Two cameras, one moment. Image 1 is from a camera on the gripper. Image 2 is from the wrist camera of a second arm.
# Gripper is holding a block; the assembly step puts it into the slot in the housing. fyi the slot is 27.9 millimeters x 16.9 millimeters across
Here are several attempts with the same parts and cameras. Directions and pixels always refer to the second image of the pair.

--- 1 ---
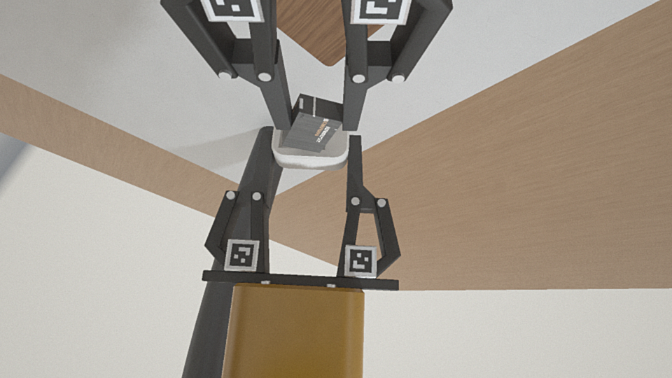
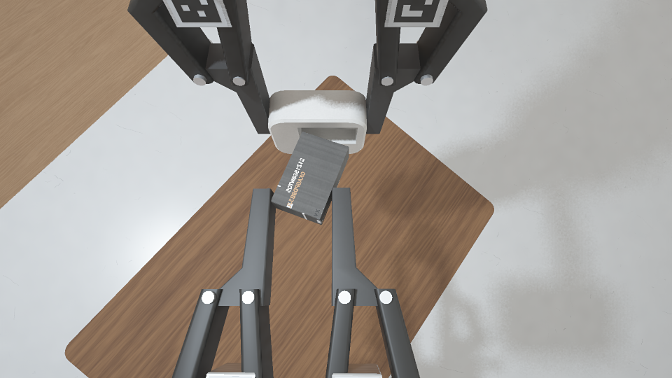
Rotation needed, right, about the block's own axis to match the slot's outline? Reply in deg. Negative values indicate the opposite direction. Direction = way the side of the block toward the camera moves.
2

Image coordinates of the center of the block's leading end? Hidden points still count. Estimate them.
[326, 144]

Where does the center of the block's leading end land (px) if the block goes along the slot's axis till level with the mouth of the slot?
[326, 128]

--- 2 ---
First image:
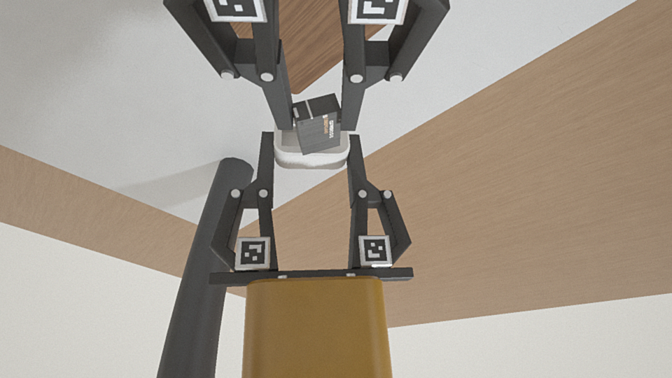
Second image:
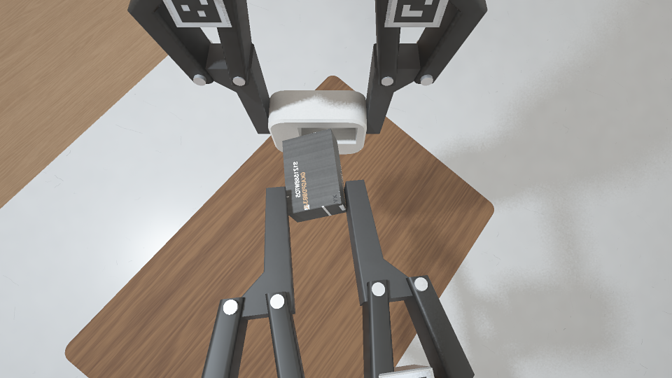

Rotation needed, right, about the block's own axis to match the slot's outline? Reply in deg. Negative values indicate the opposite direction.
14

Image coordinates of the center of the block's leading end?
[310, 140]

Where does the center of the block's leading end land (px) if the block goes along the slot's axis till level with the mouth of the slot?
[310, 124]

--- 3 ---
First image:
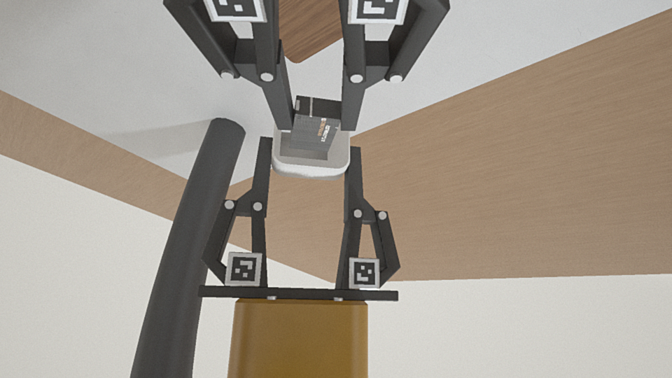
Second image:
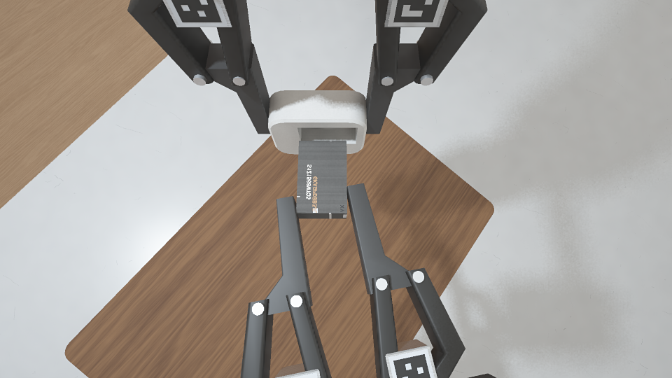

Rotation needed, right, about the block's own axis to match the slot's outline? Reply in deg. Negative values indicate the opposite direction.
0

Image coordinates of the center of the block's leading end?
[323, 145]

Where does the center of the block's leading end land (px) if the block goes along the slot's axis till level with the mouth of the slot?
[323, 136]

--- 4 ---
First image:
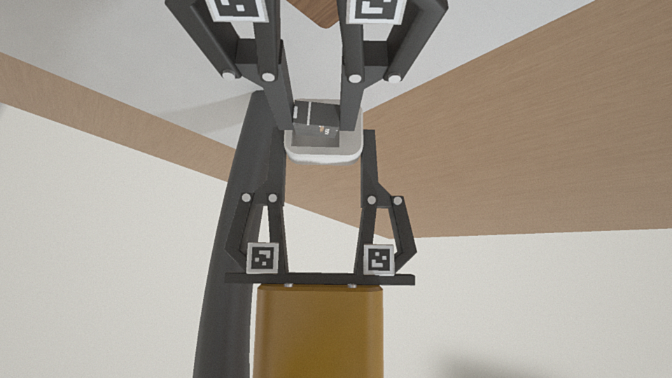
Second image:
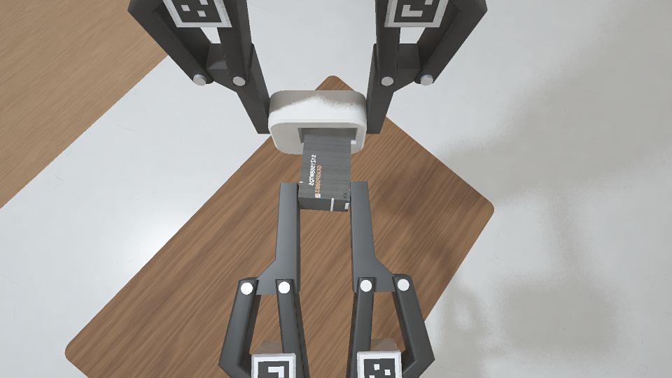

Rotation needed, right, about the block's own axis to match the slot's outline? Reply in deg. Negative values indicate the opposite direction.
-3

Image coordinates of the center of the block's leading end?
[327, 142]

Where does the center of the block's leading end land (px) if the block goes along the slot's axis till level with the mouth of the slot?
[327, 138]
